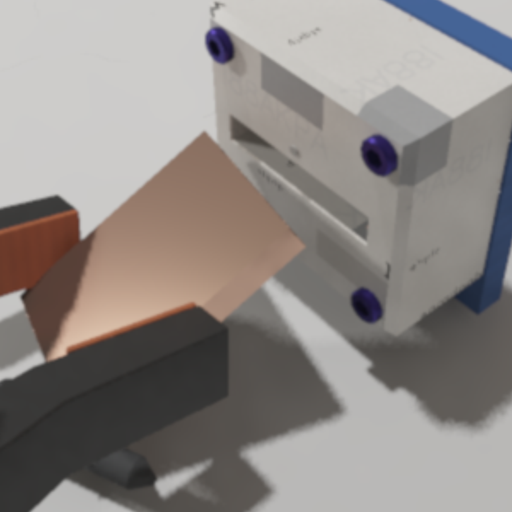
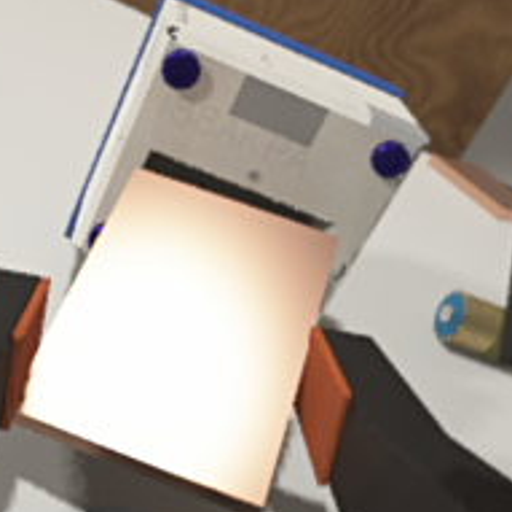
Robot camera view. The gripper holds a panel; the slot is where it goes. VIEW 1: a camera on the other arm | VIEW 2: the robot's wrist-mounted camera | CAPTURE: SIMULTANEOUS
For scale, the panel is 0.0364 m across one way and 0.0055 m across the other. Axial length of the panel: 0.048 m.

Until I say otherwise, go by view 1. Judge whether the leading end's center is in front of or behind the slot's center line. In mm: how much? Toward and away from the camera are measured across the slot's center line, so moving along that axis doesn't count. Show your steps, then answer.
View 1: leading end at x=251, y=183, slot at x=294, y=176
View 2: leading end at x=233, y=211, slot at x=238, y=202
Let g be the gap along the axis, d the offset away from view 1's camera, and s the offset downward in view 1
s ≈ -2.6 mm
In view 1 it looks 7.2 mm out along the axis: 0.87 g + 0.5 d = 7.2
In view 2 it looks -1.0 mm across the axis (right is positive): -0.96 d + 0.29 s = -1.0
Solving: g = 8.1 mm, d = 0.3 mm
So: 0.3 mm behind
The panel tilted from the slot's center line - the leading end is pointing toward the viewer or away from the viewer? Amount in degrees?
28° toward
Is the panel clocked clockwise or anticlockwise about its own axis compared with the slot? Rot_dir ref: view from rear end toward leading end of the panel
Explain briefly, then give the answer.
Across its leading end, its midline runs from x=243, y=174 to x=259, y=192
Matched to the slot, that would run from x=245, y=176 to x=258, y=190
So it's rolled about 13° anticlockwise
So: anticlockwise
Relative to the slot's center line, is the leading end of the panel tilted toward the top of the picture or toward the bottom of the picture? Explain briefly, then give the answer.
Leading end at x=251, y=183
30 mm back along its center line: x=125, y=296
If it were straight, that would be at x=109, y=264
The difference has a component of 36.8 px toward the bottom of the picture
At about 5.87 px/mm, that's 36.8 / 5.87 = 6.3 mm
Its rear end leans asin(6.3 / 30) = 12° that way, so its leading end points toward the top of the picture
So: up
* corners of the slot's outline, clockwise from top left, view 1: x=230, y=115, x=367, y=218, x=365, y=243, x=231, y=139
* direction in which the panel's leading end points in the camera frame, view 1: [0.75, -0.67, -0.02]
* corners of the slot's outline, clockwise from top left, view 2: x=151, y=150, x=335, y=225, x=320, y=252, x=138, y=179
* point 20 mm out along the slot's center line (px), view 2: x=245, y=255
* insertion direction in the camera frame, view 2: [0.02, -0.45, 0.89]
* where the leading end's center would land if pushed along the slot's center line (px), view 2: x=231, y=191
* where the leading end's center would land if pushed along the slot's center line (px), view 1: x=286, y=163
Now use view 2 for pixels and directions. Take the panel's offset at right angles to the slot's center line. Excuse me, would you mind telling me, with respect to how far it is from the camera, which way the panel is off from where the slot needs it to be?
Too near the camera
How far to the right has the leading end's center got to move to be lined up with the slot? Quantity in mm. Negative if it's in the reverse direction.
1.0
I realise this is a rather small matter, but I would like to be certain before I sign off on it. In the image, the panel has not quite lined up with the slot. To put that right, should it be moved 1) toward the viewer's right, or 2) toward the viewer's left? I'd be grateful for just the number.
1
